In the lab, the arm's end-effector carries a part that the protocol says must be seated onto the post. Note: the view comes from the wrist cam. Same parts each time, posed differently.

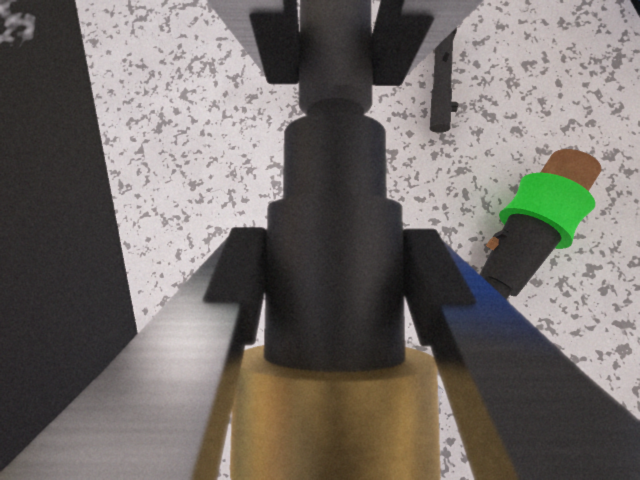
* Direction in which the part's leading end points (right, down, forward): [0.01, -0.99, 0.12]

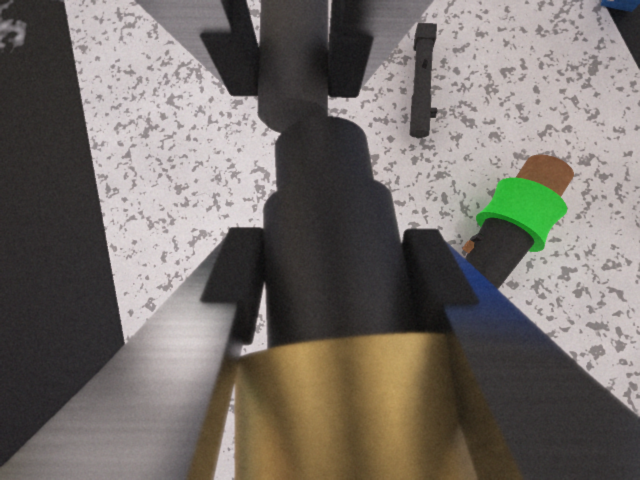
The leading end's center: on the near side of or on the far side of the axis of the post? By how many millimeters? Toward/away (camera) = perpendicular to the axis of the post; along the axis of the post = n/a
Far side, 2.9 mm
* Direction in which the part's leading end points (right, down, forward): [-0.09, -0.92, 0.39]
